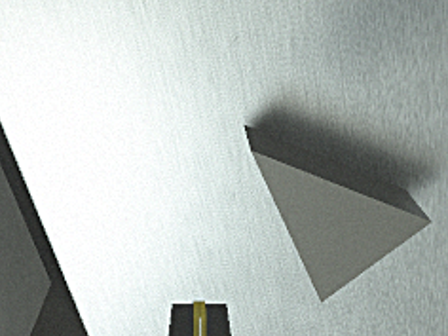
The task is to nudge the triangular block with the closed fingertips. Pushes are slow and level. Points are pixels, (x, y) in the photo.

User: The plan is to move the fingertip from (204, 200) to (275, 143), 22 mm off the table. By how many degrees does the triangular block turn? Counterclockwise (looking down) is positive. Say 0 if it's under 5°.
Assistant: -19
